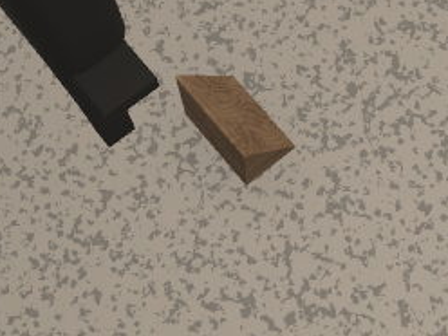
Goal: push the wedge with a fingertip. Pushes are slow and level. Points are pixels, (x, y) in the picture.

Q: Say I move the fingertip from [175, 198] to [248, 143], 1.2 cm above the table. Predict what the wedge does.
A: It slides, and turns counterclockwise by about 25° (seen from above).
